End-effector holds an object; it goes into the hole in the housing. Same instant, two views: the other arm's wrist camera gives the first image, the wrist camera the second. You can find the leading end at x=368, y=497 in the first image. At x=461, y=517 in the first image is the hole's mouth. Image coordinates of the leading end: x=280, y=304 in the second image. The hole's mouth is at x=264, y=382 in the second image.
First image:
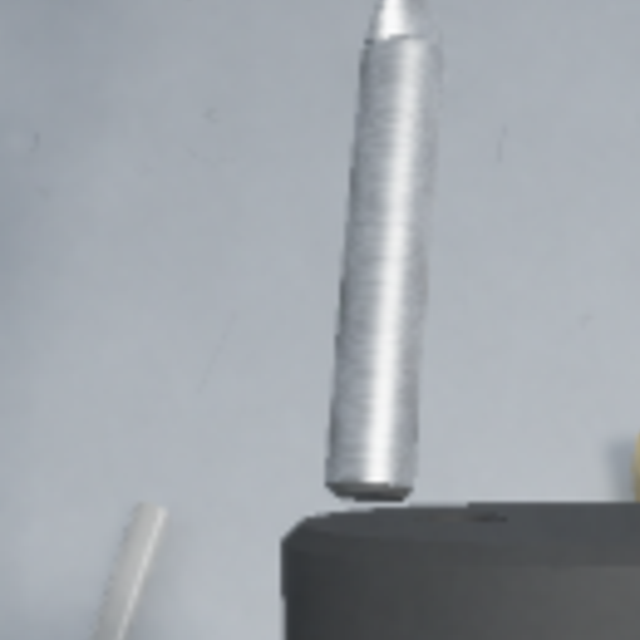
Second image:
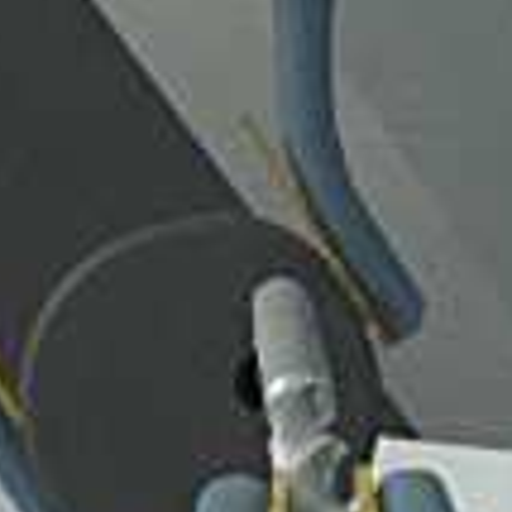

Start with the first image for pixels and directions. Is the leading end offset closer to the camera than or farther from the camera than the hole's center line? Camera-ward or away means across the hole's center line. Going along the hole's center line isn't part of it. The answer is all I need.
closer

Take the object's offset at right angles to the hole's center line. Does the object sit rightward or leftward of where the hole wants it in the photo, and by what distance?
Leftward, 7 mm

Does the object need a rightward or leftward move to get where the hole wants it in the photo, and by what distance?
Rightward, 7 mm

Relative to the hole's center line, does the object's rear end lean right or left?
right

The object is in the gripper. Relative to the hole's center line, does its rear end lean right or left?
right

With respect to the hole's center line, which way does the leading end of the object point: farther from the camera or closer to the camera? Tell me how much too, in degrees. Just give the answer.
closer, 12°
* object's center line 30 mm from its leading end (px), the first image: x=401, y=86
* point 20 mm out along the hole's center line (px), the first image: x=460, y=238
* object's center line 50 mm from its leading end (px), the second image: x=314, y=479
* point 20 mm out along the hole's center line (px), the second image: x=259, y=405
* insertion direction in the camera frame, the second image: [0.00, -0.04, 1.00]
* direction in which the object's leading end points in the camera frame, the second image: [-0.07, -0.25, 0.97]
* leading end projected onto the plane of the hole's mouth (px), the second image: x=281, y=303
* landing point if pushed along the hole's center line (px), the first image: x=368, y=524
